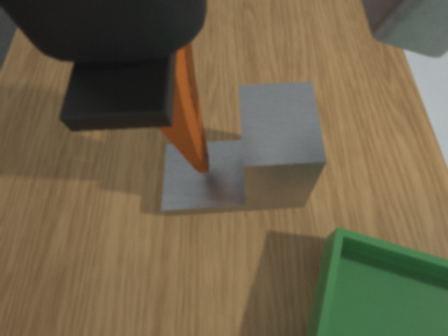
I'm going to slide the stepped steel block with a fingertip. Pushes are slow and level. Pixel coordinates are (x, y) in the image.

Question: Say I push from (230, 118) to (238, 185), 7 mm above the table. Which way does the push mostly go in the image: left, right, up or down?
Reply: down

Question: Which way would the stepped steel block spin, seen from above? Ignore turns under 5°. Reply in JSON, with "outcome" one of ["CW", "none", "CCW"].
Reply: {"outcome": "CCW"}
